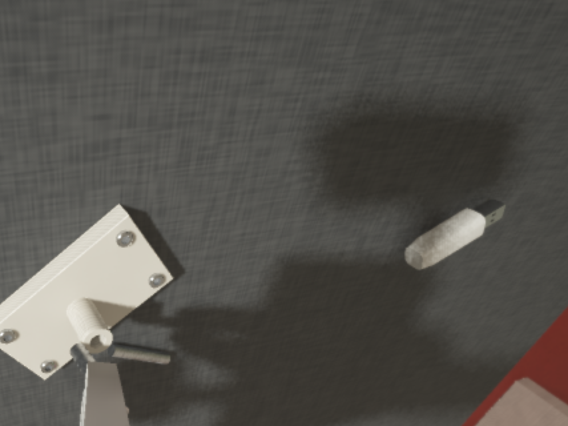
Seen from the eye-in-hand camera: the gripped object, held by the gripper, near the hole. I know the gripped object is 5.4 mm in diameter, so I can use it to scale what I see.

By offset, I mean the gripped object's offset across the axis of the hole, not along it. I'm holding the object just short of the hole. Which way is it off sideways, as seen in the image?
Left.

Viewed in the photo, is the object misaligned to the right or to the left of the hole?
Left

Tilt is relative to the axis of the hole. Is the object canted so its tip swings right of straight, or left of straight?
Left

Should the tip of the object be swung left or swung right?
It should be swung right.

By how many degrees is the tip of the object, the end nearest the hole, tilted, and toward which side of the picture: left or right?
6° to the left
